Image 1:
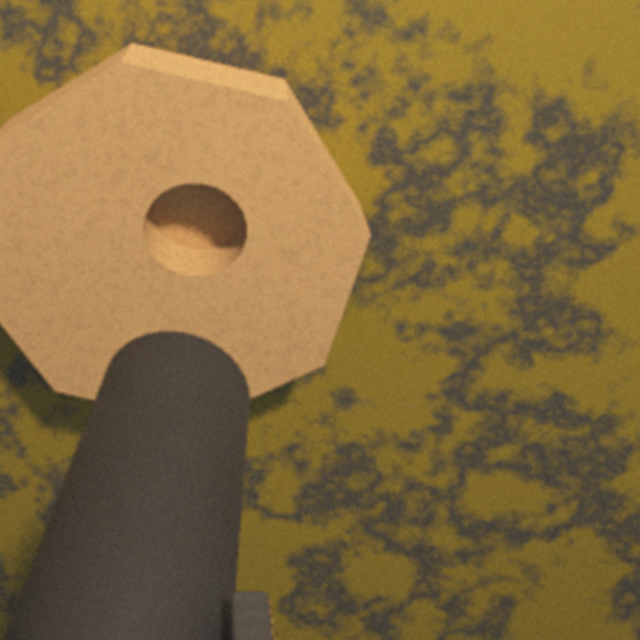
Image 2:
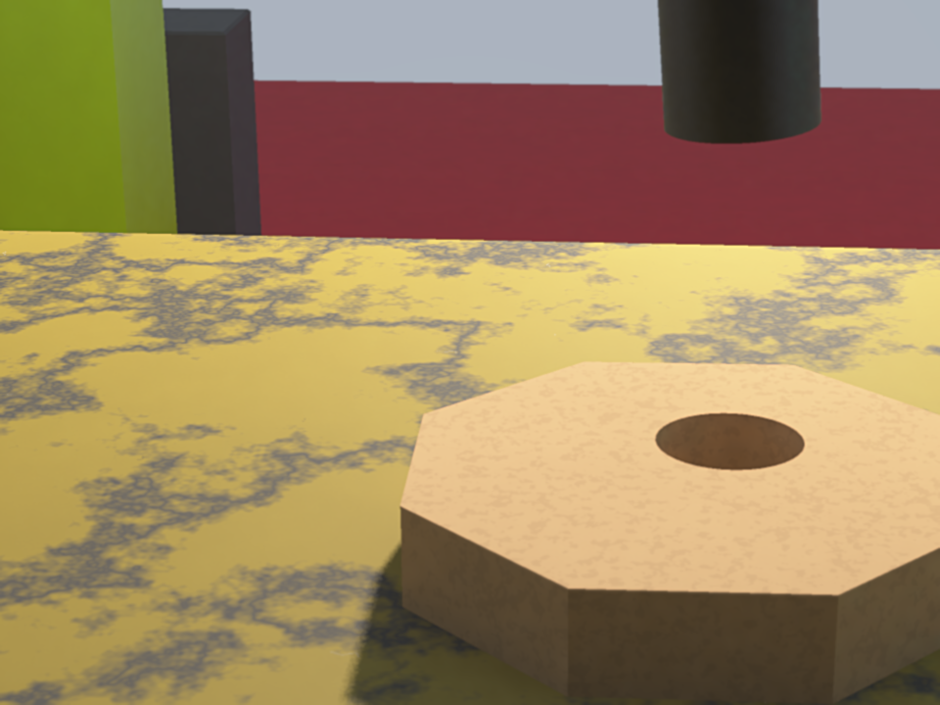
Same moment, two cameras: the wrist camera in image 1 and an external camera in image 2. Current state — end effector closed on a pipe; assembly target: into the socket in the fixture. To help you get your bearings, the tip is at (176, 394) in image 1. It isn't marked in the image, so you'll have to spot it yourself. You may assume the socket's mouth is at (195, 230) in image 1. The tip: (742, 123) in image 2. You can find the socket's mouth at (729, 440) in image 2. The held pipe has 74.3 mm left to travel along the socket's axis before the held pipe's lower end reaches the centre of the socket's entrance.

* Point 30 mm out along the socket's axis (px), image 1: (189, 281)
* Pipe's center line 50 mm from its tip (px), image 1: (128, 607)
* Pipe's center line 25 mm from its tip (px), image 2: (737, 8)
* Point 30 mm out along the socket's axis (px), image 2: (733, 316)
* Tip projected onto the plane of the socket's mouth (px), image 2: (731, 443)
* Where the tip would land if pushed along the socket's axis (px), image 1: (195, 234)
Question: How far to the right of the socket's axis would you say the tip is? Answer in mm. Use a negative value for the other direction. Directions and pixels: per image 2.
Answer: 0.4
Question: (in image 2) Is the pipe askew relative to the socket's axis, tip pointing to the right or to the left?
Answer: Right
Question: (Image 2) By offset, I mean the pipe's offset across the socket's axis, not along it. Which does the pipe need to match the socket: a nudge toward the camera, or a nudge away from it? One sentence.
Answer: It needs a nudge away from the camera.
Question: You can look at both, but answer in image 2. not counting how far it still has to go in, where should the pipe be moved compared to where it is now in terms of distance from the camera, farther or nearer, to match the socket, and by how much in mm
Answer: farther, 1.5 mm
